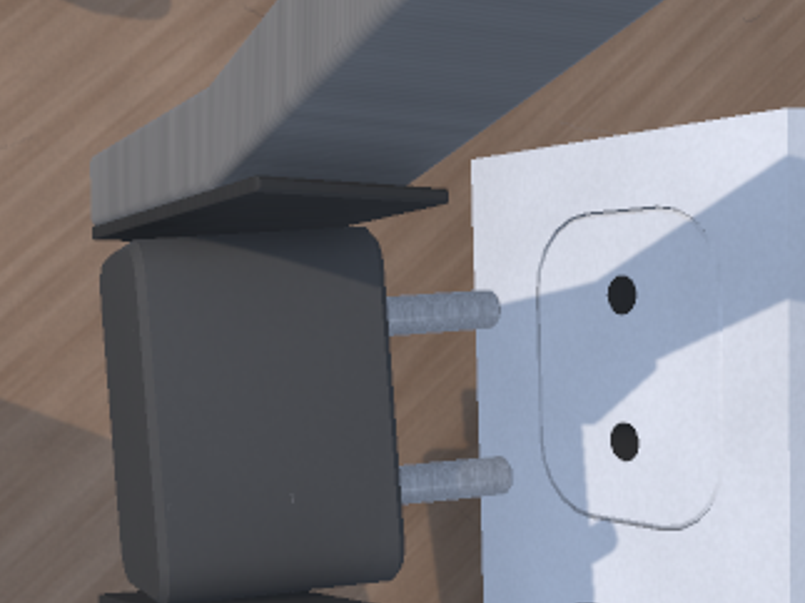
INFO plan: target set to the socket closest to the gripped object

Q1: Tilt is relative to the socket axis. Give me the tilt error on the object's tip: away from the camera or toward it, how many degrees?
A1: Toward the camera, 14.0°
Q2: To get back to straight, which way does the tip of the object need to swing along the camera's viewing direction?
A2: Away from the camera
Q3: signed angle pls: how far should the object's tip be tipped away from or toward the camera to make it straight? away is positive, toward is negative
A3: +14.0°
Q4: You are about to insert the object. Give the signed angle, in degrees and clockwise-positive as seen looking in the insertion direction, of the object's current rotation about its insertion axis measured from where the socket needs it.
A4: -4.2°
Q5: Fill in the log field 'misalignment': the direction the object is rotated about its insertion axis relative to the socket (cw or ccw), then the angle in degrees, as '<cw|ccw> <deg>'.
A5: ccw 4.2
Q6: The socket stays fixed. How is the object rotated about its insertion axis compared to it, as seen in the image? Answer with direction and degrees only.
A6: counterclockwise 4.2 degrees
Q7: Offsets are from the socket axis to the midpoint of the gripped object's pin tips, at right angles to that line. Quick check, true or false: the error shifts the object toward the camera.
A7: True
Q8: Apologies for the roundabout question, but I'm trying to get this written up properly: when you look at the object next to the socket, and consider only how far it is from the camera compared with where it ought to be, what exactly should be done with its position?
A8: Move it farther from the camera
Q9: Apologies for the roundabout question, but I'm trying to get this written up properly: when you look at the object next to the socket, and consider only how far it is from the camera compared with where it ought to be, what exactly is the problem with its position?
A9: It's too close to the camera
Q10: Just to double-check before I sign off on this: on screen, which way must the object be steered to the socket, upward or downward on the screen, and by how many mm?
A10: Upward, 1.4 mm
